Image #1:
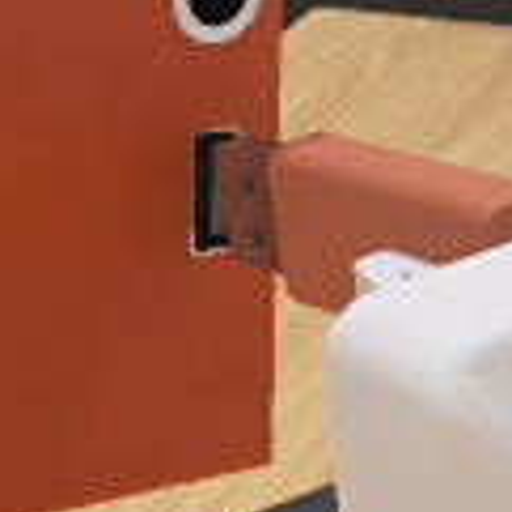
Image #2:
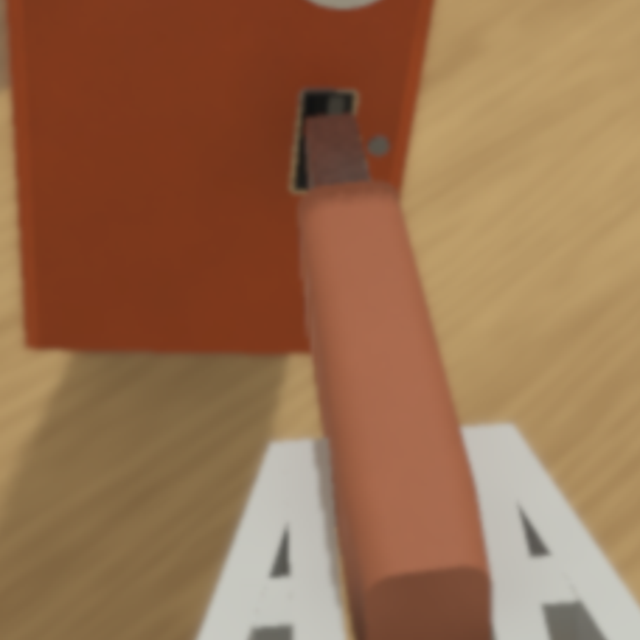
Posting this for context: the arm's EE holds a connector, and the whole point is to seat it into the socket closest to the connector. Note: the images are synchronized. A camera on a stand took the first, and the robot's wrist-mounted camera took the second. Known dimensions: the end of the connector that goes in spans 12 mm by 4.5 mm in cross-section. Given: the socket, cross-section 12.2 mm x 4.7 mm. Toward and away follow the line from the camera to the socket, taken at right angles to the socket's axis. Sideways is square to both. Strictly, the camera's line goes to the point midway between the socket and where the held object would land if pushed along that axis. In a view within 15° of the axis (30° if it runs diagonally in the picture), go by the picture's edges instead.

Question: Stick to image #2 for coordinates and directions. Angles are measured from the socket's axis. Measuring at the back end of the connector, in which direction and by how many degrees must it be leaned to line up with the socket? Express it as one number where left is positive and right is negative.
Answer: +3°
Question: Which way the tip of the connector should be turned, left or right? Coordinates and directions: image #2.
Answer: It should be turned to the right.
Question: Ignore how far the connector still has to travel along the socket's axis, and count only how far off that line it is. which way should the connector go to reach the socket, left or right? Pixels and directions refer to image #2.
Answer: left
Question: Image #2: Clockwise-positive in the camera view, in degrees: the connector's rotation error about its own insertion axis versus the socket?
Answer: -8°
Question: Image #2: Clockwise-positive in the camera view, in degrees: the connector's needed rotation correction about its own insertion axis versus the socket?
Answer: 8°
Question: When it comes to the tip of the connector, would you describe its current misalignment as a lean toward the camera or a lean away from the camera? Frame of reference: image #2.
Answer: Away
